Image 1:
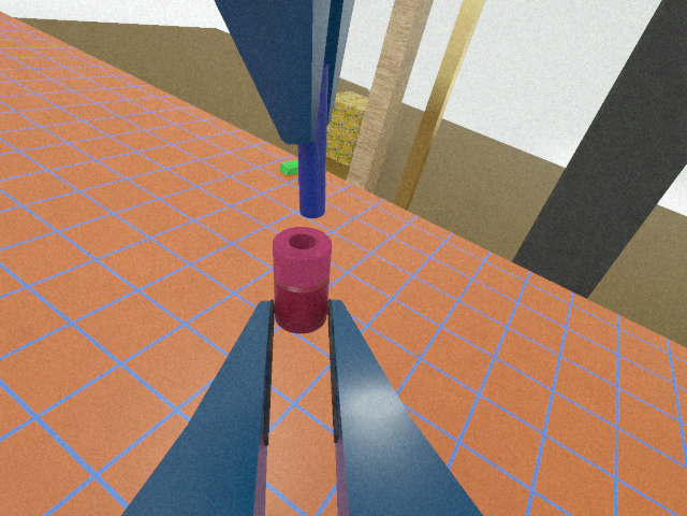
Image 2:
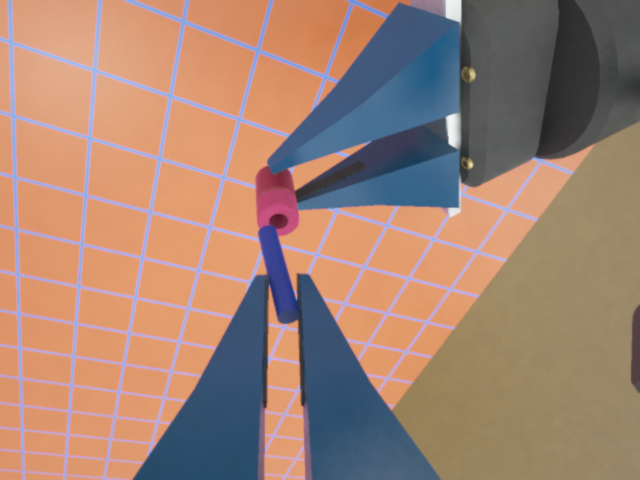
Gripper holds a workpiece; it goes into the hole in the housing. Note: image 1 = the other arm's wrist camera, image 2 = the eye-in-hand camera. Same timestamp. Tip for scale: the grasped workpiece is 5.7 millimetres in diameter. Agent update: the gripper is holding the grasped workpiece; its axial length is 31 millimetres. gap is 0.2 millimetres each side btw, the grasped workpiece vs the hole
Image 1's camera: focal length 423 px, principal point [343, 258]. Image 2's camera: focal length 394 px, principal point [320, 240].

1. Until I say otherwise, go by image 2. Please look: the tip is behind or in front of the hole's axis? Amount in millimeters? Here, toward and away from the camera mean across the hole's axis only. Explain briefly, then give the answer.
Image 2: tip at [267, 232], hole at [278, 221]
Image 1: tip at [312, 210], hole at [302, 241]
Let g be the gap along the axis, d the offset away from image 2's camera, and s the offset to the right in image 2
s ≈ -3.7 mm
In image 2 it looks 2.9 mm out along the axis: 0.64 g + 0.77 d + 0.02 s = 2.9
In image 1 it looks 2.0 mm across the axis (right is positive): -0.97 d - 0.25 s = 2.0
Solving: g = 6.0 mm, d = -1.1 mm
Final answer: 1.1 mm in front
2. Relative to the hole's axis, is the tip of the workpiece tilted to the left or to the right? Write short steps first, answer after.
Tip at [267, 232]
30 mm back along its center line: [287, 312]
If it were straight, that would be at [273, 314]
The difference has a component of 14.9 px to the right
At about 4.13 px/mm, that's 14.9 / 4.13 = 3.6 mm
Its tail end leans asin(3.6 / 30) = 7° that way, so its tip points to the left
Final answer: Left
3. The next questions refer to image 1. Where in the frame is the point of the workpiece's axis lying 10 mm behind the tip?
[312, 171]
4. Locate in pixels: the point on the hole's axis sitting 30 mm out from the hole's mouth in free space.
[305, 105]
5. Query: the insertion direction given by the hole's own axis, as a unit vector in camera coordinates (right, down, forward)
[-0.07, 0.81, 0.58]
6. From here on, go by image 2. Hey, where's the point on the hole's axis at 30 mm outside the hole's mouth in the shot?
[286, 296]
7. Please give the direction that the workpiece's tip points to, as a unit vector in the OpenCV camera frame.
[-0.26, -0.66, 0.70]
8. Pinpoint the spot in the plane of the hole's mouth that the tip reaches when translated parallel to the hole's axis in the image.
[266, 219]
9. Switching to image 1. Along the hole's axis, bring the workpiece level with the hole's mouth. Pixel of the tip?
[311, 233]
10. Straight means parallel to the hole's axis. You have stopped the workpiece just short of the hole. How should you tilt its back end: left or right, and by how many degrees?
Right, 2°
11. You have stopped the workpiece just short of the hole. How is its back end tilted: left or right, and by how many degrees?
Left, 2°
